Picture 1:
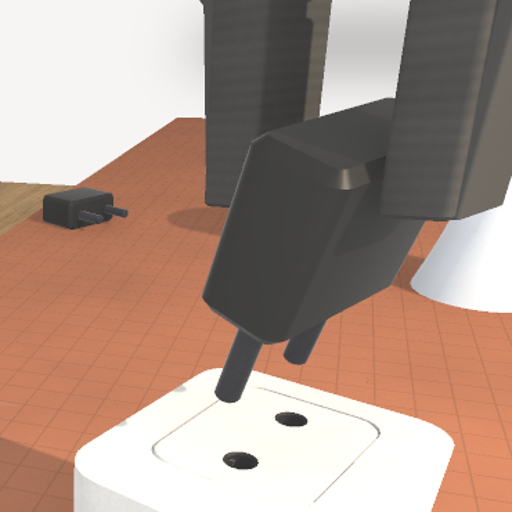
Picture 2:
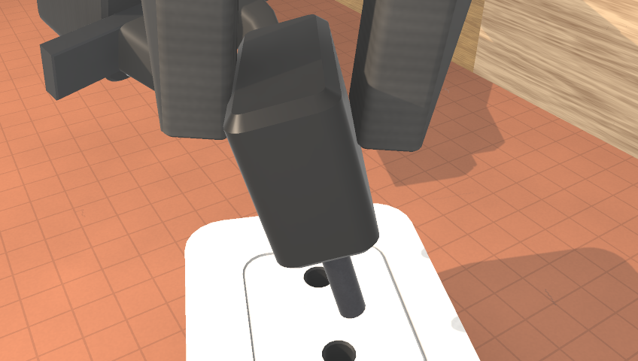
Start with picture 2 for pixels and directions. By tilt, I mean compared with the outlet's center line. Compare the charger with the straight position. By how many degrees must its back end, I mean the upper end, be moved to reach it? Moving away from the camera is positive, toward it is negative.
-2°
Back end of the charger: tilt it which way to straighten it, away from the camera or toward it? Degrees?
Toward the camera, 2°
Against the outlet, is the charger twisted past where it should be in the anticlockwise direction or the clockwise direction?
clockwise
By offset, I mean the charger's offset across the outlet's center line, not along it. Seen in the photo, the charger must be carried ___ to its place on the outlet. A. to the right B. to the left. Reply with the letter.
B
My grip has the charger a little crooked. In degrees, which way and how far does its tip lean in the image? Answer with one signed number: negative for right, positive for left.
-15°
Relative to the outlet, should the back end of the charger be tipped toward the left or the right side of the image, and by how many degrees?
Toward the right side, 15 degrees
